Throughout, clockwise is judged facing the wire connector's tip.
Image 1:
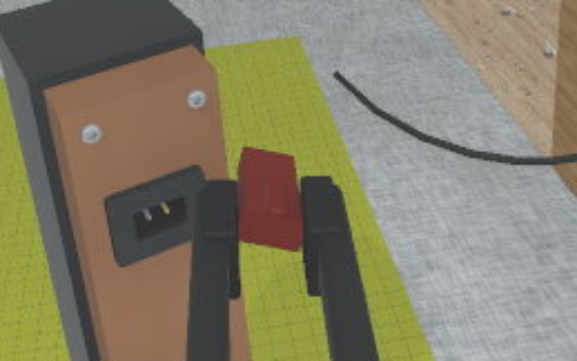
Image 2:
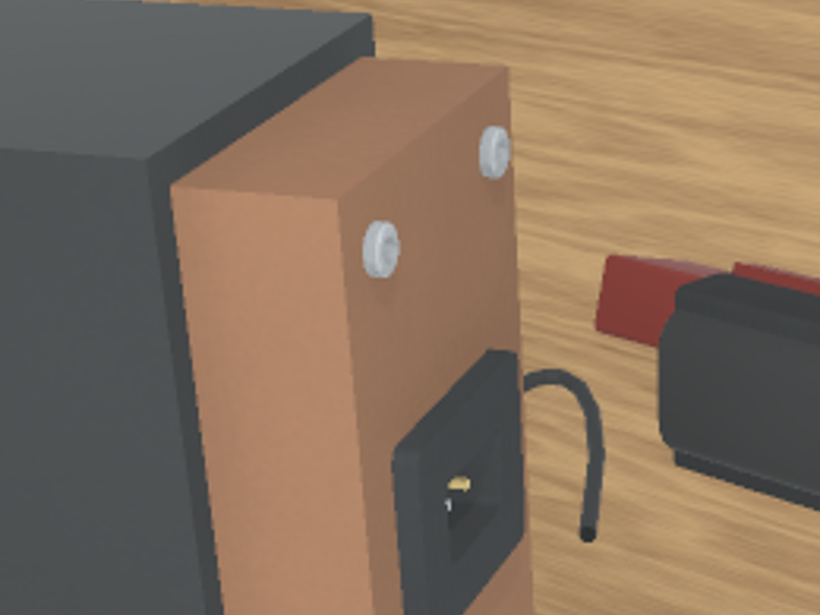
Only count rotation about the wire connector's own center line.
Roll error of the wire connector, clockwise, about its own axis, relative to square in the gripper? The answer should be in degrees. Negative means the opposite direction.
-15.2
